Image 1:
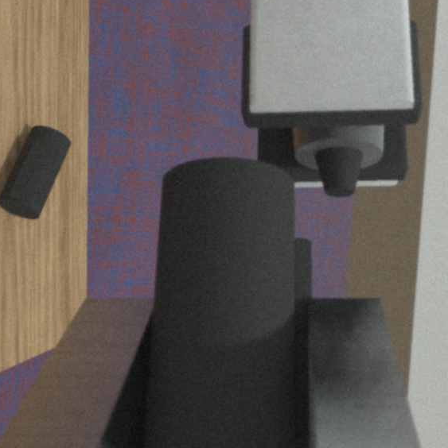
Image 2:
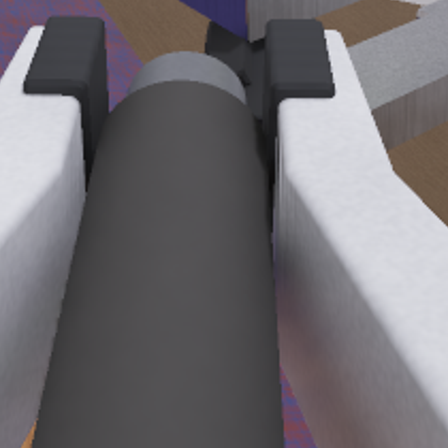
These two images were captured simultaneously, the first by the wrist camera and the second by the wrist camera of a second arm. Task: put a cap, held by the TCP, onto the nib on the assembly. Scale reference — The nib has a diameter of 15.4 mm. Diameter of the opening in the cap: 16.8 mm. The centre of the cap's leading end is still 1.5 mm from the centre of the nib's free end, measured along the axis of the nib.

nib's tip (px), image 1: [339, 192]
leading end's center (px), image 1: [228, 182]
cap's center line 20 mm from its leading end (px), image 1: [224, 320]
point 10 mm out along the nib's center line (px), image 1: [341, 255]
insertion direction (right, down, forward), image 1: [0.00, -0.93, 0.37]
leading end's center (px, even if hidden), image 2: [262, 178]
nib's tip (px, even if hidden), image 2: [188, 77]
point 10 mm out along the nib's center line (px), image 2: [191, 38]
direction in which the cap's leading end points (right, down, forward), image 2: [-0.02, 0.46, -0.89]
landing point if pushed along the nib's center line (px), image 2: [262, 185]
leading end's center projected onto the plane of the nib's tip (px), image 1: [229, 173]
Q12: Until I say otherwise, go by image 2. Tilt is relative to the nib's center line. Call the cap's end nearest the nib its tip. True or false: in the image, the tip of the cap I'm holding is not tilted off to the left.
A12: False
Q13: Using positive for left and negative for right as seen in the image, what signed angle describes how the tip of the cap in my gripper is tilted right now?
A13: 2°
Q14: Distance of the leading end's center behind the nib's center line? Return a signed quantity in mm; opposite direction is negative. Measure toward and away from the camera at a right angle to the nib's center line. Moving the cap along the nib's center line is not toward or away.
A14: 16.2
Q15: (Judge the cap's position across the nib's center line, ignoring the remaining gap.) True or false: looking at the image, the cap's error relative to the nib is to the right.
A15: True
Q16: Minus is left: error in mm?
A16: 9.4 mm
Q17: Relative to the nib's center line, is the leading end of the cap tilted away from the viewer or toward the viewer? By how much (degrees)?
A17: 0°
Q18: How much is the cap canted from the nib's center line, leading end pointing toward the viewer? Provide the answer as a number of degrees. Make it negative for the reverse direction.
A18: 0
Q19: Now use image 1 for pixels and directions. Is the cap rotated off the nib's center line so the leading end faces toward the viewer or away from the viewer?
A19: away
